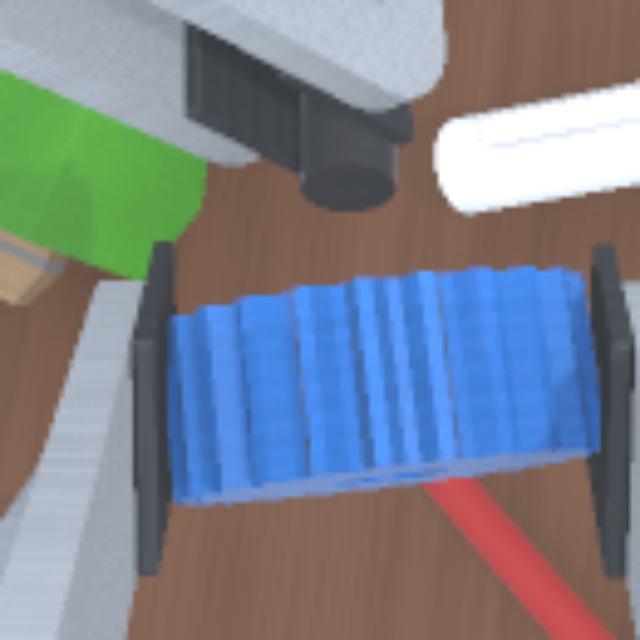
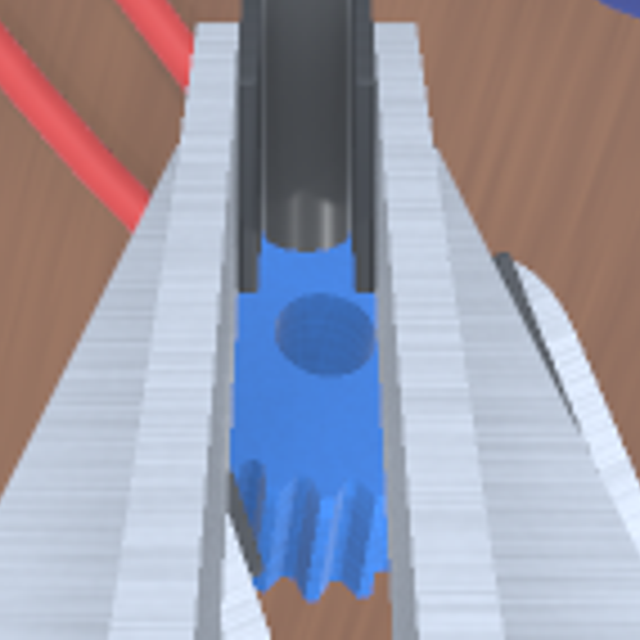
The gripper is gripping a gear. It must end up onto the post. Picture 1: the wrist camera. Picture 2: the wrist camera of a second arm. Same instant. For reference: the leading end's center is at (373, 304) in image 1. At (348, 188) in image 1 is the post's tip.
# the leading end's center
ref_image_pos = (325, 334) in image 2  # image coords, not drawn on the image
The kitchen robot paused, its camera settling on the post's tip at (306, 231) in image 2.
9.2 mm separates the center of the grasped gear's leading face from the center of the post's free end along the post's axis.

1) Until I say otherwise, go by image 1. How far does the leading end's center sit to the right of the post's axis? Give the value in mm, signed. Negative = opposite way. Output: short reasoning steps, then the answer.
Leading end at (373, 304), post at (348, 188)
Gap along the axis ≈ 9.2 mm
Pushed straight on, it lands at (374, 188)
Its miss has a component of 25.7 px to the right
Scale that way ≈ 13.74 px/mm
Offset = 25.7 / 13.74 = 1.9 mm
So: 1.9
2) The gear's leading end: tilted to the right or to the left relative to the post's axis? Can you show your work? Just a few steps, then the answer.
Leading end at (373, 304)
10 mm back along its center line: (389, 452)
If it were straight, that would be at (372, 440)
The difference has a component of 18.0 px to the right
At about 14.7 px/mm, that's 18.0 / 14.7 = 1.2 mm
Its back end leans asin(1.2 / 10) = 7° that way, so its leading end points to the left
So: Left
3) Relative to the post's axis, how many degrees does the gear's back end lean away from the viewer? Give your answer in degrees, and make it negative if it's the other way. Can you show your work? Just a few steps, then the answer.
If it were straight, the gear would be seen about 63° from end-on
It's seen about 83° from end-on
Its back end leans 83 - 63 = 20° away from the viewer, so its leading end points toward the viewer
So: 20
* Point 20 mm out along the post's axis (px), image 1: (344, 452)
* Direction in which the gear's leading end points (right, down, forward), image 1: [-0.12, -0.93, 0.34]
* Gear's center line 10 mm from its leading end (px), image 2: (311, 420)
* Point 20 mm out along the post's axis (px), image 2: (306, 469)
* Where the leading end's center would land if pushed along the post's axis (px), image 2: (325, 224)
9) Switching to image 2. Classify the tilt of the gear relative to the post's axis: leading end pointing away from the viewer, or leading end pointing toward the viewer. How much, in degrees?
Toward, 20°
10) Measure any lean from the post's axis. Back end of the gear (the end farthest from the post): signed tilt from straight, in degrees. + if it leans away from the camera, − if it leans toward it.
20°
